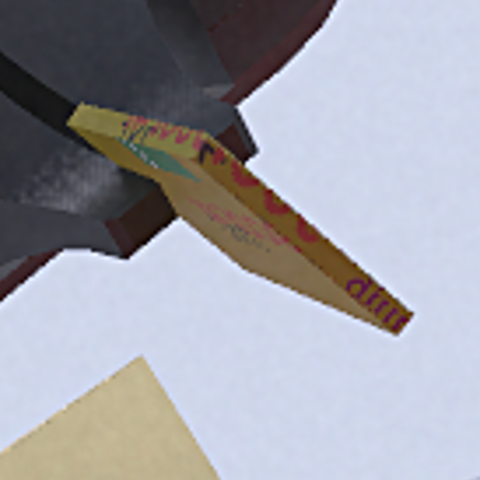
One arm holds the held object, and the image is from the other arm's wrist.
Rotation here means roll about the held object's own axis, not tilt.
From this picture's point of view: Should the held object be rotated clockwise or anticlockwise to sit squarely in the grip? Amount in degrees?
Clockwise, 18°
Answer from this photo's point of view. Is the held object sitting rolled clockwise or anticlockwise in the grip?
Anticlockwise
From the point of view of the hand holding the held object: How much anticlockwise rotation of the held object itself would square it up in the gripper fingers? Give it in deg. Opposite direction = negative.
18
